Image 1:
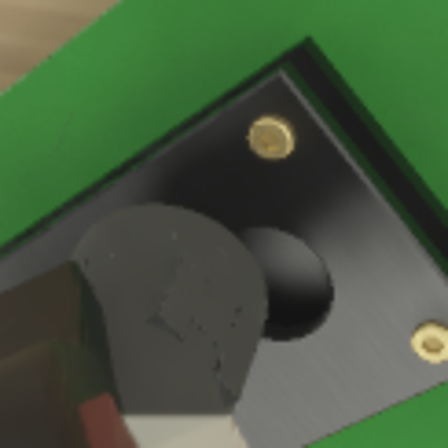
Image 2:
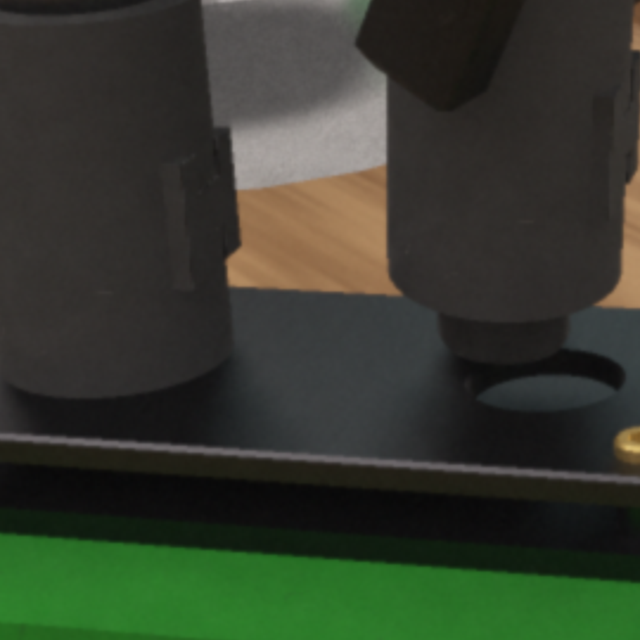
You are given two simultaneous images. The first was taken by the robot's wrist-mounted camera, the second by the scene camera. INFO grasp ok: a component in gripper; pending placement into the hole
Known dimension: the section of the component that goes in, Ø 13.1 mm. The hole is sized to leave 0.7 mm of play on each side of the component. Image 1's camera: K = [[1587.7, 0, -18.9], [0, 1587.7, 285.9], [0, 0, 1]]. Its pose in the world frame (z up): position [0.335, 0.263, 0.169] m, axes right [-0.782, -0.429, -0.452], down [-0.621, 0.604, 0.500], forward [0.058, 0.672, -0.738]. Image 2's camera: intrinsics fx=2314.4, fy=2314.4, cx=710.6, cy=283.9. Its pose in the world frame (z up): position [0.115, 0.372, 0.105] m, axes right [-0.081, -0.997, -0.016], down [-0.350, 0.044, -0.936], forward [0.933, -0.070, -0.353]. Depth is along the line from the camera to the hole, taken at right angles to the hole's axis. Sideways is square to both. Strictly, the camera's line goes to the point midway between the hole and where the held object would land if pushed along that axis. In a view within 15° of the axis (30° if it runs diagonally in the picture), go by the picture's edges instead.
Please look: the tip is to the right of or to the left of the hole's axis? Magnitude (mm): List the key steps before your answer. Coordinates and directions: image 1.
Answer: Tip at (182, 258), hole at (268, 284)
Gap along the axis ≈ 1.0 mm
Pushed straight in, it lands at (184, 254)
Its miss has a component of 85.7 px left
Scale that way ≈ 8.64 px/mm
Offset = 85.7 / 8.64 = 9.9 mm
Answer: left, 9.9 mm
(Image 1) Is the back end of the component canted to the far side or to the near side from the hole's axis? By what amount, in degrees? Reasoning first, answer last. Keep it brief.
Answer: If it were straight, the component would be seen about 37° from end-on
It's seen about 34° from end-on
Its back end leans 37 - 34 = 3° to the near side, so its tip points to the far side
Answer: near side, 3°
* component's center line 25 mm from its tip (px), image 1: (127, 381)
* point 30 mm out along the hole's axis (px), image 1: (174, 432)
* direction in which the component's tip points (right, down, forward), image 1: [0.33, -0.53, 0.78]
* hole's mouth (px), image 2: (545, 378)
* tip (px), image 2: (503, 334)
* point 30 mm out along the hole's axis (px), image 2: (532, 75)
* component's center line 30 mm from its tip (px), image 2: (509, 52)
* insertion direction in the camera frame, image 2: [0.02, 0.94, 0.35]
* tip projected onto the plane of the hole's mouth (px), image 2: (504, 343)
